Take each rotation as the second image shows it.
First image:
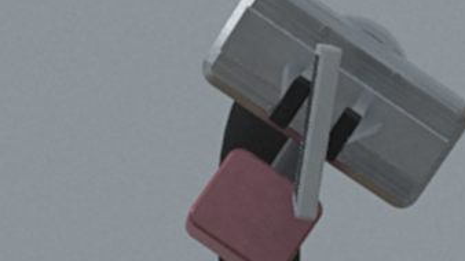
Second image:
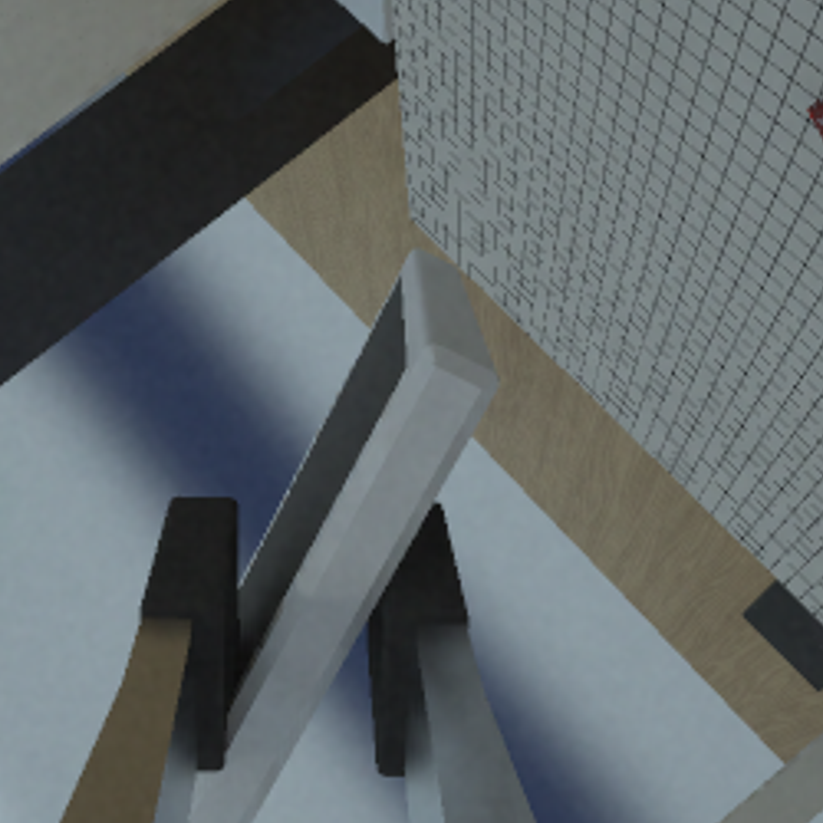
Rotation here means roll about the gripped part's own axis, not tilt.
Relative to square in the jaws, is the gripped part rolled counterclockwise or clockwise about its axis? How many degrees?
25 deg clockwise

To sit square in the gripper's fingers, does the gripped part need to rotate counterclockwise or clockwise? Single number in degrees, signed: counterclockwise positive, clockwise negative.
25
